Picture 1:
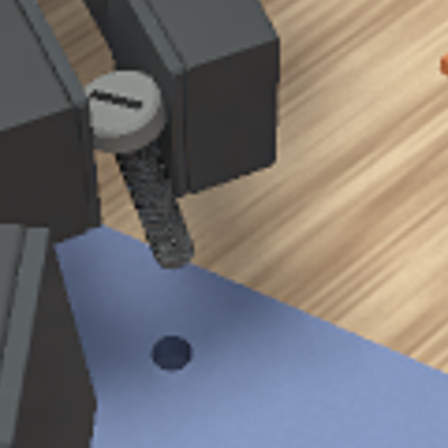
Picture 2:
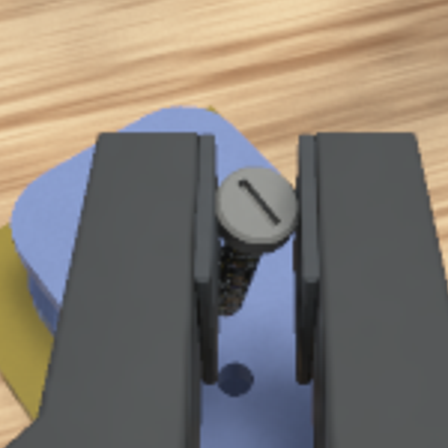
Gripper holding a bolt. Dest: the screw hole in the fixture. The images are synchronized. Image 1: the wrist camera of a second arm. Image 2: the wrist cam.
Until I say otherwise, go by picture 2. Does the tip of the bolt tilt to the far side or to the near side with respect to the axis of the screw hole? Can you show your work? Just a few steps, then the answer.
Tip at (224, 299)
20 mm back along its center line: (254, 214)
If it were straight, that would be at (219, 185)
The difference has a component of 26.8 px to the near side
At about 9.13 px/mm, that's 26.8 / 9.13 = 2.9 mm
Its back end leans asin(2.9 / 20) = 8° that way, so its tip points to the far side
So: far side

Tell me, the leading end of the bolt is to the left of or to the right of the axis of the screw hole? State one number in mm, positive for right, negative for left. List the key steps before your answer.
Tip at (224, 299), screw hole at (235, 379)
Gap along the axis ≈ 18.2 mm
Pushed straight in, it lands at (228, 379)
Its miss has a component of 7.0 px left
Scale that way ≈ 8.47 px/mm
Offset = 7.0 / 8.47 = 0.8 mm
So: -0.8

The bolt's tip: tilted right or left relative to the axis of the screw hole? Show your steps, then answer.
Tip at (224, 299)
20 mm back along its center line: (254, 214)
If it were straight, that would be at (219, 185)
The difference has a component of 34.1 px right
At about 11.15 px/mm, that's 34.1 / 11.15 = 3.1 mm
Its back end leans asin(3.1 / 20) = 9° that way, so its tip points left
So: left
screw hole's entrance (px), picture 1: (171, 353)
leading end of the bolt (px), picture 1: (175, 254)
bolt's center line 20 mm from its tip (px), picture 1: (122, 117)
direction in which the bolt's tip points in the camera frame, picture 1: [0.11, 0.59, 0.80]
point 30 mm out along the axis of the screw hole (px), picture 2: (230, 237)
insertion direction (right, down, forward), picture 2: [0.00, 0.61, 0.79]
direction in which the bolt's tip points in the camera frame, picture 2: [-0.16, 0.49, 0.86]
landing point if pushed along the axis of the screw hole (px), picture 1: (179, 350)
